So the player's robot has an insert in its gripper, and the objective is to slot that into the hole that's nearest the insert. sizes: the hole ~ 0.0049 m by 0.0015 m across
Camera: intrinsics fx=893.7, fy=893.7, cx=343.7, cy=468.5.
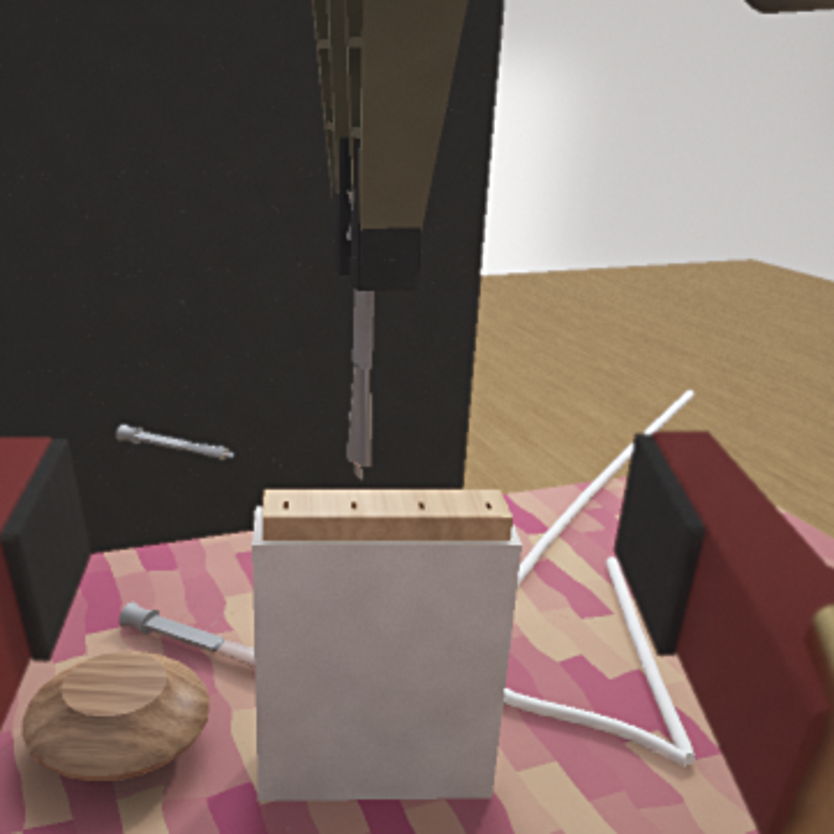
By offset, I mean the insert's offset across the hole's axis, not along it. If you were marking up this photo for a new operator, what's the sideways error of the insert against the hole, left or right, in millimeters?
Right, 1.1 mm
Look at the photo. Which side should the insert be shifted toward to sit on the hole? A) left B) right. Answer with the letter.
A
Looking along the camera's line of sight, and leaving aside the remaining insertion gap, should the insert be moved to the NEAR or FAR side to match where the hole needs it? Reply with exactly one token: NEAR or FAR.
NEAR
